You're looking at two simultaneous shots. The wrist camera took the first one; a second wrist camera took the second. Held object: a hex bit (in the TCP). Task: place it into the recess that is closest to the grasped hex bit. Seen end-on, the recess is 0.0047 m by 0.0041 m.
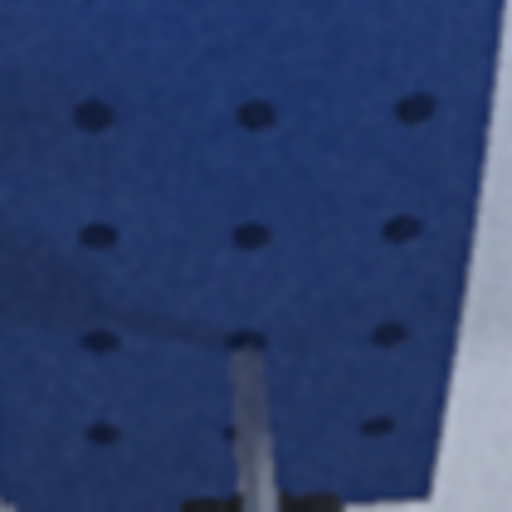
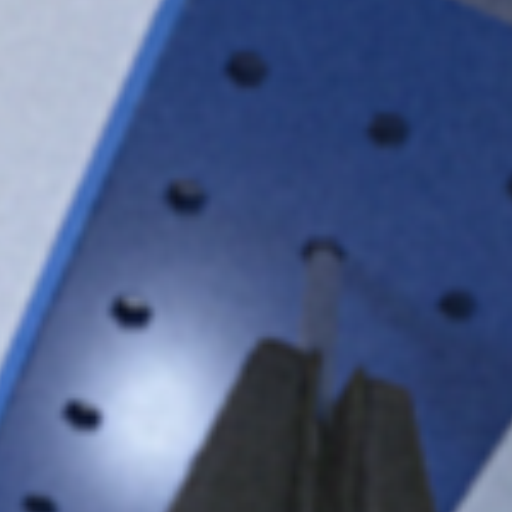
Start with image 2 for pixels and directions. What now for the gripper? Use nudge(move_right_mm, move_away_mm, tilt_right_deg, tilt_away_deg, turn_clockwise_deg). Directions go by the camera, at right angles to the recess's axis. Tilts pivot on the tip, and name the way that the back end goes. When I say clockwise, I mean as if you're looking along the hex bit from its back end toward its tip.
nudge(-0.1, 0.2, 0, -1, 0)
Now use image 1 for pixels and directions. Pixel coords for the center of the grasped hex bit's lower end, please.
(246, 357)
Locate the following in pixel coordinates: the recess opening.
(246, 343)
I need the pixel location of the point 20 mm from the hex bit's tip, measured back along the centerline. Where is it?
(256, 486)
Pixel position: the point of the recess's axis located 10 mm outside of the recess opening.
(250, 405)
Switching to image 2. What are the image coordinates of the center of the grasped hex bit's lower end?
(323, 263)
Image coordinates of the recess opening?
(323, 254)
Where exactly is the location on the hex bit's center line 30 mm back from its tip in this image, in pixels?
(310, 435)
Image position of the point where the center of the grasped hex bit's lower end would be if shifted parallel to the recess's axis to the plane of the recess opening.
(324, 253)
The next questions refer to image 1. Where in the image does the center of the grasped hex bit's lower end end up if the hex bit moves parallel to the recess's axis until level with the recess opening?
(245, 344)
